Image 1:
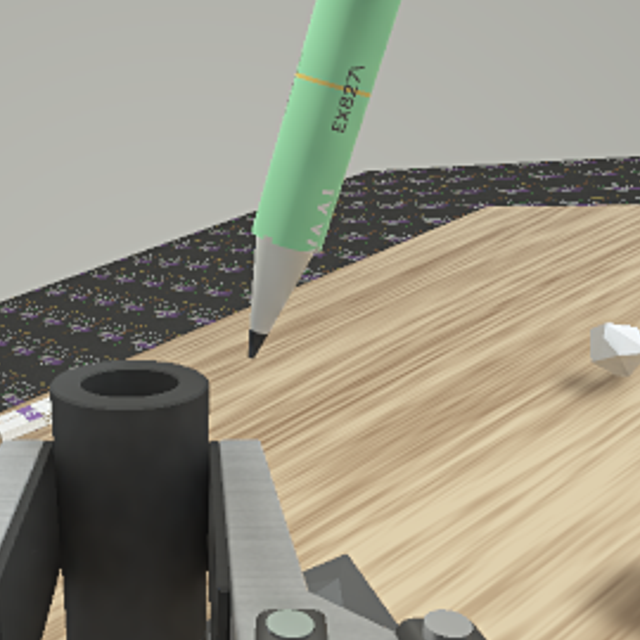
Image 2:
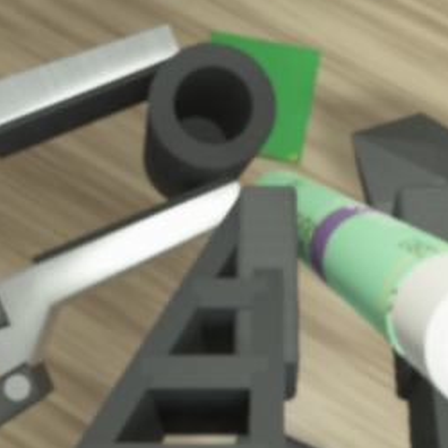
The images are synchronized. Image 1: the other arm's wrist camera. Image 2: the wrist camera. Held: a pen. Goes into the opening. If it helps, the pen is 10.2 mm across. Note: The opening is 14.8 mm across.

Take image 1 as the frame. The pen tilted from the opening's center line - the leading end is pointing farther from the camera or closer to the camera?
Farther
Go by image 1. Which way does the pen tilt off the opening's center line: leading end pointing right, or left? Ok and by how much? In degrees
14° left
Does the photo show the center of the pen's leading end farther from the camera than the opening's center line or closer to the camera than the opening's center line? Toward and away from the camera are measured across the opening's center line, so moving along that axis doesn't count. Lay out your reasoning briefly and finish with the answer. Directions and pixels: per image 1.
Image 1: leading end at [251, 357], opening at [129, 381]
Image 2: leading end at [263, 189], opening at [213, 104]
Let g be the gap along the axis, d the offset away from image 1's camera, and s the offset to the right in image 1
s ≈ 18.4 mm
In image 1 it looks 3.1 mm out along the axis: 0.95 g + 0.3 d - 0.02 s = 3.1
In image 2 it looks 14.1 mm across the axis (right is positive): 0.71 d + 0.7 s = 14.1
Solving: g = 3.1 mm, d = 1.7 mm
Final answer: Farther
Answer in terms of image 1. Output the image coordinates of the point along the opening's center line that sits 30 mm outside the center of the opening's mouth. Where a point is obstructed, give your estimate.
[123, 172]
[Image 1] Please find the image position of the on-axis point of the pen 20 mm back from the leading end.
[289, 228]
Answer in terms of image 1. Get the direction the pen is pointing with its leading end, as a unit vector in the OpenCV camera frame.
[-0.24, 0.86, 0.45]
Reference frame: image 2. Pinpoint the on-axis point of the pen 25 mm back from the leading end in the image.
[289, 206]
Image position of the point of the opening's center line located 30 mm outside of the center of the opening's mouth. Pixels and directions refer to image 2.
[232, 57]
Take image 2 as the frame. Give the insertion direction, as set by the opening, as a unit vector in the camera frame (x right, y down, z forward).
[-0.16, 0.09, 0.98]
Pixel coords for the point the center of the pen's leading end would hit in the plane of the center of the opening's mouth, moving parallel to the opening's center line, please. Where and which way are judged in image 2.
[260, 192]
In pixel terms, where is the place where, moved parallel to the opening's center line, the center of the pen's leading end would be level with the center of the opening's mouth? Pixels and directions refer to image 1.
[250, 378]
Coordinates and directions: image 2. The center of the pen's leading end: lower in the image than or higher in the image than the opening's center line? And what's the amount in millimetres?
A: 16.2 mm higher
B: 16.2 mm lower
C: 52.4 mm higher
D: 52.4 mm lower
B
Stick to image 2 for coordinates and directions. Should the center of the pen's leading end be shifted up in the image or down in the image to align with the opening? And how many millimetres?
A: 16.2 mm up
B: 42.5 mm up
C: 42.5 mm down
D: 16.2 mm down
A
